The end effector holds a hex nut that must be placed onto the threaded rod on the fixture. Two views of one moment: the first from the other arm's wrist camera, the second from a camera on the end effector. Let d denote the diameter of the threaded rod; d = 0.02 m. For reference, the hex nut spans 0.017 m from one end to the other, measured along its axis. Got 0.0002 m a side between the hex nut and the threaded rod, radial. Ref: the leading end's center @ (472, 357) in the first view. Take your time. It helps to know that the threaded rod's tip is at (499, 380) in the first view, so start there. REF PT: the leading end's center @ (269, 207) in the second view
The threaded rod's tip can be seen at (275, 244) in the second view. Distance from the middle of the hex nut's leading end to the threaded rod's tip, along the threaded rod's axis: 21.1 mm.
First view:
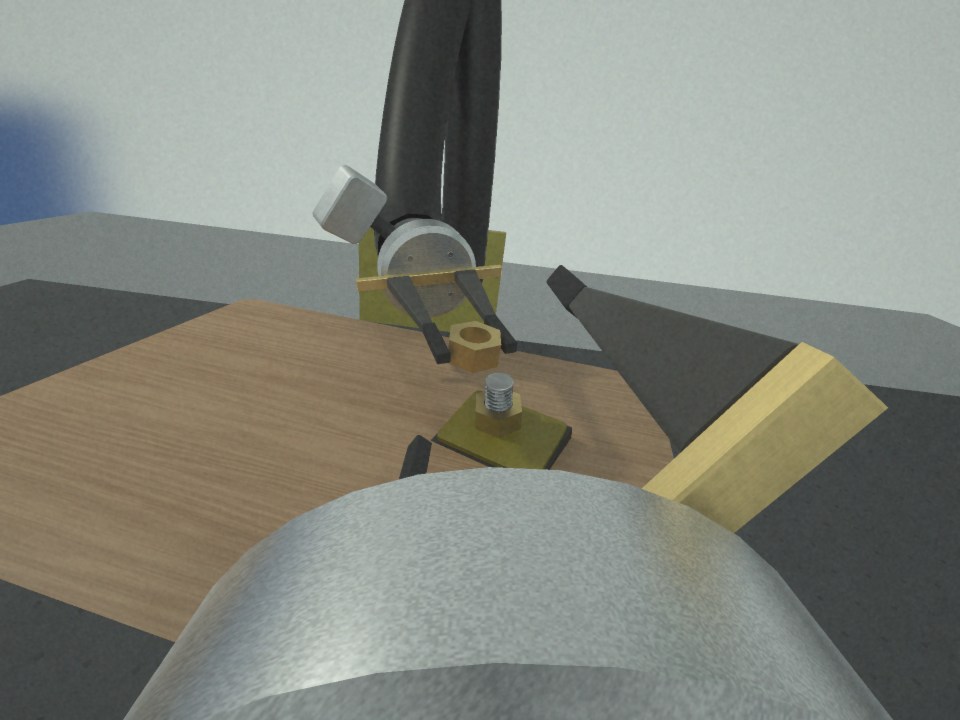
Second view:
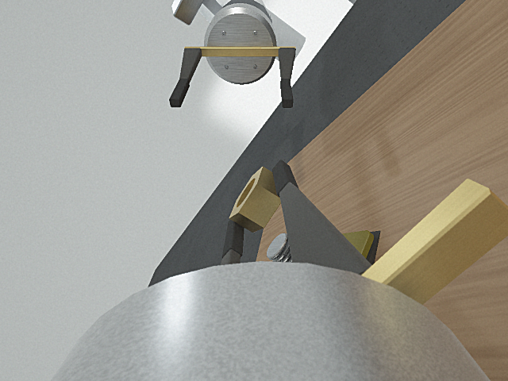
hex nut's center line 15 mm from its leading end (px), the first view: (475, 337)
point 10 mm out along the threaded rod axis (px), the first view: (499, 369)
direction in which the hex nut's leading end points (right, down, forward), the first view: [-0.12, 0.83, 0.54]
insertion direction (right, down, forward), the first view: [-0.01, 0.81, 0.59]
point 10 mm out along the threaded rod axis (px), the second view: (264, 235)
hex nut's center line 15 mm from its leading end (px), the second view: (248, 194)
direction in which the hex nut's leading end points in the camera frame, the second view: [0.84, 0.52, 0.17]
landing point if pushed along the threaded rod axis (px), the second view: (295, 228)
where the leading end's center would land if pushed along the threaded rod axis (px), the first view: (472, 382)
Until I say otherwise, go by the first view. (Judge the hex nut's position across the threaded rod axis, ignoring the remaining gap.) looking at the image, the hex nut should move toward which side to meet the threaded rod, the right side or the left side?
the right side
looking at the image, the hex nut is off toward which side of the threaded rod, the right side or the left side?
the left side
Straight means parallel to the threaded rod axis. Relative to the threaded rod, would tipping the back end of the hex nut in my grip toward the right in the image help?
No
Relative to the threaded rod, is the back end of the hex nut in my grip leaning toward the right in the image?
Yes
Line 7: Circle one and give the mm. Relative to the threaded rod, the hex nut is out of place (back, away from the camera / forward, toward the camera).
Forward, toward the camera, 2.6 mm
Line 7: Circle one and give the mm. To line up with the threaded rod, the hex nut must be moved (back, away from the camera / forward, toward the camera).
Back, away from the camera, 2.6 mm
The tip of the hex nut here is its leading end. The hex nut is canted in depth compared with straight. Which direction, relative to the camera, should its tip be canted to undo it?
Away from the camera
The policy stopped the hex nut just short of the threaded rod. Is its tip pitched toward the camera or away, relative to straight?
Its tip is pitched toward the camera.
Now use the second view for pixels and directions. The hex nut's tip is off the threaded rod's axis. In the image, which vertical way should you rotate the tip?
Down
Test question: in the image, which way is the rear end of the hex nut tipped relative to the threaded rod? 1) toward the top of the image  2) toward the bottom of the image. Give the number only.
2
